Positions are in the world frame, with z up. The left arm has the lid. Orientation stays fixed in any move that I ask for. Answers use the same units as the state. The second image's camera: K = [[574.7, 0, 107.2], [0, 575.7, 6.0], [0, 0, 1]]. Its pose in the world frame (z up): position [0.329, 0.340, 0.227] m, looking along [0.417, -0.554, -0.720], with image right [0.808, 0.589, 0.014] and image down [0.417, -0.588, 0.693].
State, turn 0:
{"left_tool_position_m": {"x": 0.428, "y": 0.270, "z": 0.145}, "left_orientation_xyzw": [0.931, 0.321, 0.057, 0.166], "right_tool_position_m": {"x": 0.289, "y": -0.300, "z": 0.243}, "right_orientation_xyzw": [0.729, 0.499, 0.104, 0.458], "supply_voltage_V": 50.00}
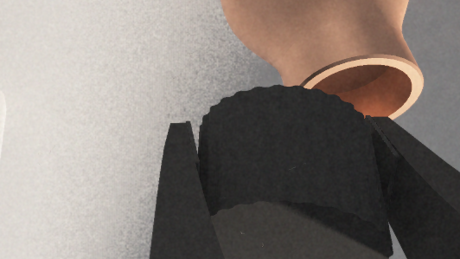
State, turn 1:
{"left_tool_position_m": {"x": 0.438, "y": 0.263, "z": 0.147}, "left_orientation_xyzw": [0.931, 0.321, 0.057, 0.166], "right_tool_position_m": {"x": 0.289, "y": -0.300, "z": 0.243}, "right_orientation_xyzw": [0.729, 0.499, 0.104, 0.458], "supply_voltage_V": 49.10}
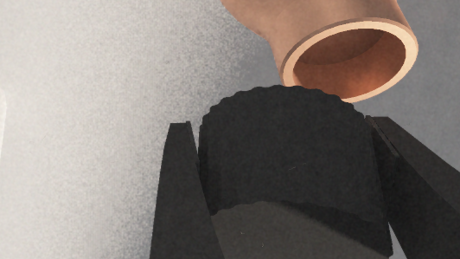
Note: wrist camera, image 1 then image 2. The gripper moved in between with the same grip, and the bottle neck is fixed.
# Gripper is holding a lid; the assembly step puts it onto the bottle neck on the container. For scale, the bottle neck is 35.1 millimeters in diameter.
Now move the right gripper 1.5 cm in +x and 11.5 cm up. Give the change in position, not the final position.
{"x": 0.015, "y": 0.000, "z": 0.115}

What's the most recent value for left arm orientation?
[0.931, 0.321, 0.057, 0.166]
